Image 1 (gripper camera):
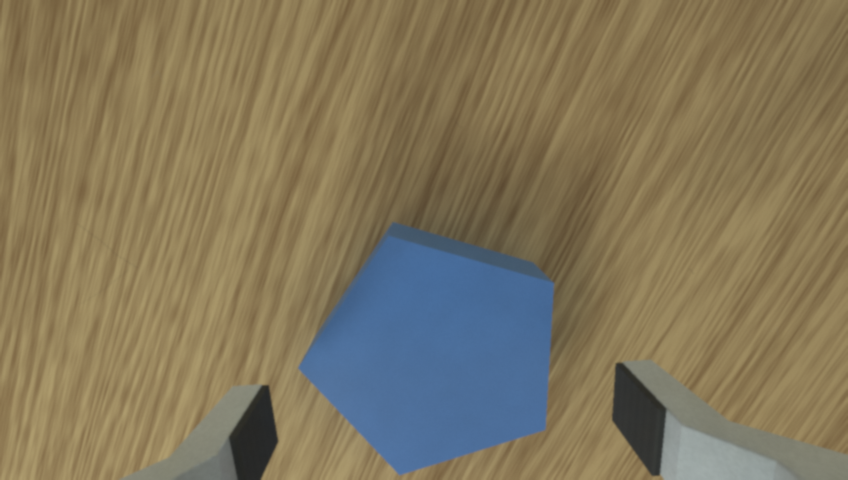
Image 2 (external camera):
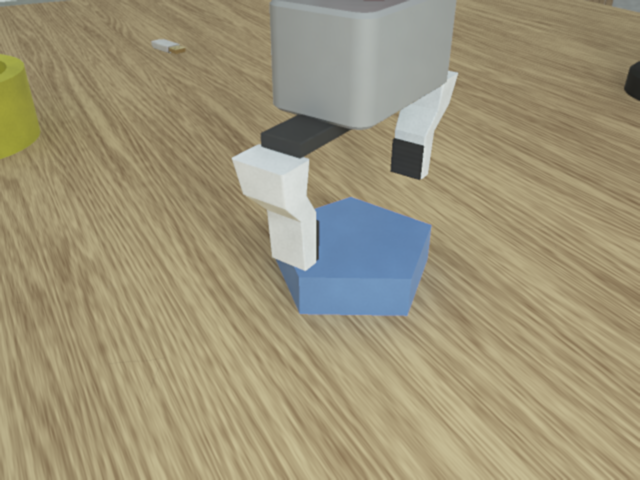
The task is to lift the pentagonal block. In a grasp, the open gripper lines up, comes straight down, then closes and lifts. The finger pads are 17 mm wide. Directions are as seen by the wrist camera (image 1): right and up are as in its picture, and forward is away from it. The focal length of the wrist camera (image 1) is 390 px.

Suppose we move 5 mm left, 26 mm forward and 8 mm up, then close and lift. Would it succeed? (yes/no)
yes

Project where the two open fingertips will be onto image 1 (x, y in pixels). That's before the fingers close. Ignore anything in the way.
[290, 354] and [560, 337]

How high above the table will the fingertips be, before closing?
8 mm

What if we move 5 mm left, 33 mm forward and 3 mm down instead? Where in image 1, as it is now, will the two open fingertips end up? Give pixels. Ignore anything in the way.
[295, 378] and [551, 362]
